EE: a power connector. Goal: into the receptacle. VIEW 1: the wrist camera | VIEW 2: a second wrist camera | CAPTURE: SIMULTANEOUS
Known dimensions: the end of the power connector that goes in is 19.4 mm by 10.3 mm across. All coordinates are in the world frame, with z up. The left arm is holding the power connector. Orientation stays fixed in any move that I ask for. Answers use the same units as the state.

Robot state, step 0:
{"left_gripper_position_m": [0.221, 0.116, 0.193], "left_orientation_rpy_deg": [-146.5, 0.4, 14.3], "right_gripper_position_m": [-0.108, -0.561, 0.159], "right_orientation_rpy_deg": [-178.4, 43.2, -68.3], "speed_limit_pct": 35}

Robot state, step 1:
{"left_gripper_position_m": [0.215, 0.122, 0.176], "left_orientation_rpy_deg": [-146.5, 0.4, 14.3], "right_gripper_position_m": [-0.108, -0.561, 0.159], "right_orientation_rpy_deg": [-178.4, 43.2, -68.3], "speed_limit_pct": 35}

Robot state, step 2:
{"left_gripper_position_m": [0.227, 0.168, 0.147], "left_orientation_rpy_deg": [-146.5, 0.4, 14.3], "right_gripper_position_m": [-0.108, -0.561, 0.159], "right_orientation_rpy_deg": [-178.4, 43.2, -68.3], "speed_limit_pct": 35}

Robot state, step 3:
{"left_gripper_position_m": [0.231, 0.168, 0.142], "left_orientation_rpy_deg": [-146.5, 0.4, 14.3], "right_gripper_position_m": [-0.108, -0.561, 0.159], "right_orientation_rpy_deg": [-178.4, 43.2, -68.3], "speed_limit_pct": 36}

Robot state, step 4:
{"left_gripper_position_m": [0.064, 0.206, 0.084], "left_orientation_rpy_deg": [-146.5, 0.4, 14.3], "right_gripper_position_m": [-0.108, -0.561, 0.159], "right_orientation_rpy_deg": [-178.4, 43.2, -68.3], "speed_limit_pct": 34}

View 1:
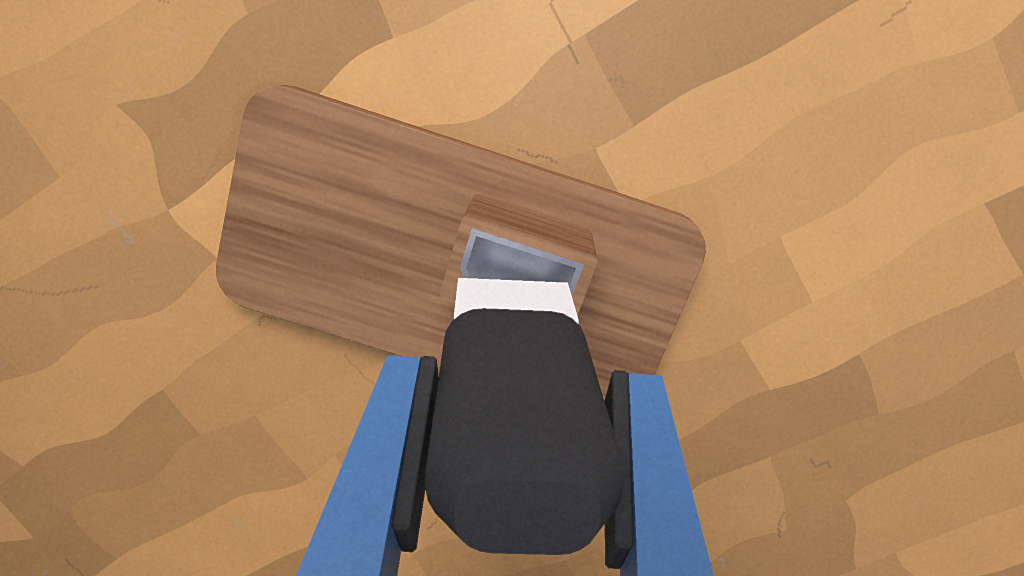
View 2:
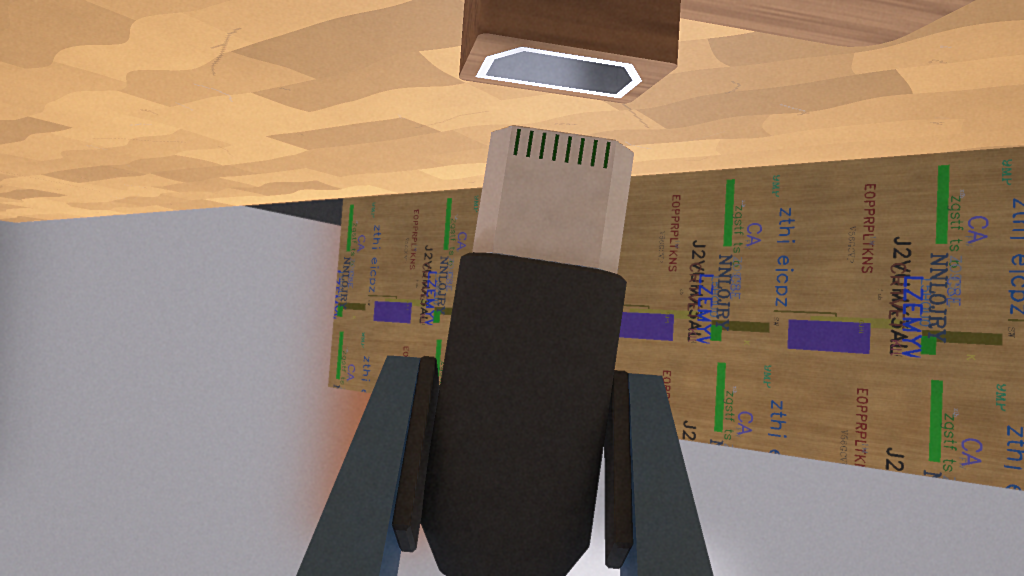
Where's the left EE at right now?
[0.064, 0.206, 0.084]
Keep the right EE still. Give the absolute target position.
[-0.108, -0.561, 0.159]
